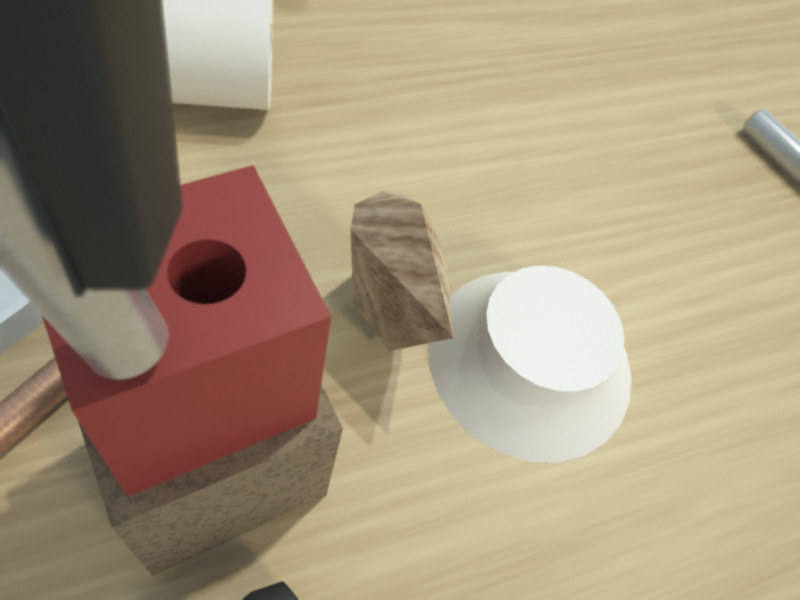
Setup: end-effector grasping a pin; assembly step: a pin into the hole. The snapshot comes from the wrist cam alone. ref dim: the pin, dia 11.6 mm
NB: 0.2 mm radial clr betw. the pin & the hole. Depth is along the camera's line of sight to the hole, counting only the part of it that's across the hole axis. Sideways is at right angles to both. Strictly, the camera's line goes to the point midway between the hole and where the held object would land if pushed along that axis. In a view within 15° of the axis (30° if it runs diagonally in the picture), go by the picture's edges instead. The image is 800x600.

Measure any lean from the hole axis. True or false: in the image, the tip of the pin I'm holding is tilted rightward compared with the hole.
True

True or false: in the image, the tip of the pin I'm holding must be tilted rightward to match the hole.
False

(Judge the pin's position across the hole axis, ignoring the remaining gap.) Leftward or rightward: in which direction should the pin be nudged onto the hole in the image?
Rightward

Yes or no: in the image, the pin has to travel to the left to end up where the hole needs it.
No

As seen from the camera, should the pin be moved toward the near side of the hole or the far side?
far

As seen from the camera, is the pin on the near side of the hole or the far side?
near
